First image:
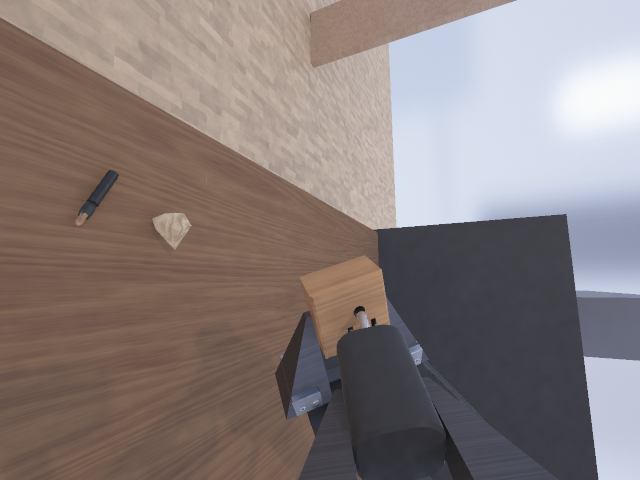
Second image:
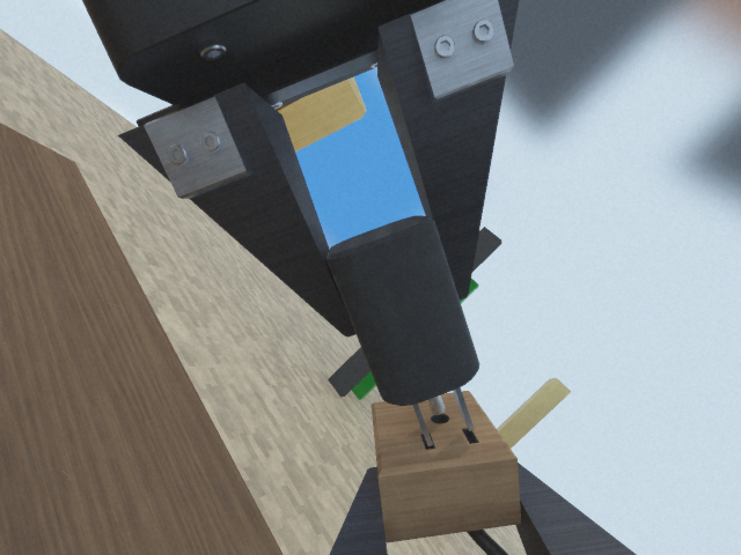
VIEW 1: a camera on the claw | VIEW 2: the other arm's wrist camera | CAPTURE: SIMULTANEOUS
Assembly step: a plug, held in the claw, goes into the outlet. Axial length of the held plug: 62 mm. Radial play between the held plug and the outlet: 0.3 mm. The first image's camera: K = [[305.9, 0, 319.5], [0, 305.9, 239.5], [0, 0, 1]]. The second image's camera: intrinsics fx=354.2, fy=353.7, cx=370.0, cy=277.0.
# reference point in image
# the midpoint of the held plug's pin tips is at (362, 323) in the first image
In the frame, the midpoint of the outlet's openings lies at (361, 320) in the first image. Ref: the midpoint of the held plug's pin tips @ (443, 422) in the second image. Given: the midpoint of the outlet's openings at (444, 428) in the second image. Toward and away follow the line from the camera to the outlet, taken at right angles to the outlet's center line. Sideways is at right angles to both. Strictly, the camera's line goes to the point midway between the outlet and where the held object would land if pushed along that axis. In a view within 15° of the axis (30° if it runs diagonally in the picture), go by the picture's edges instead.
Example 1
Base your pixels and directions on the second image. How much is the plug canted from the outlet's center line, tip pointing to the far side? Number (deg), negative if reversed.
7
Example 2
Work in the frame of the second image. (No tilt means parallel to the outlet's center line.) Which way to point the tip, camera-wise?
Toward the camera.
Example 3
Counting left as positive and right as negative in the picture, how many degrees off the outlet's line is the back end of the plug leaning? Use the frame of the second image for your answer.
13°
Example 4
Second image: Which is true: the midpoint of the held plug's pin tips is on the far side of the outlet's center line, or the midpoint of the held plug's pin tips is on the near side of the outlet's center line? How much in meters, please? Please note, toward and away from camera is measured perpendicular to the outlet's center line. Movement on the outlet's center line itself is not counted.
0.000 m
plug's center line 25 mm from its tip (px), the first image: (374, 363)
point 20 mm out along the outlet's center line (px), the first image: (379, 345)
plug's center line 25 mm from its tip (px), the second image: (418, 351)
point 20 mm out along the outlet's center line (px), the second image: (439, 367)
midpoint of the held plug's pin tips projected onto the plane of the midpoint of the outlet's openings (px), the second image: (444, 428)
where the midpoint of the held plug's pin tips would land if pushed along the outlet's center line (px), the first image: (361, 321)
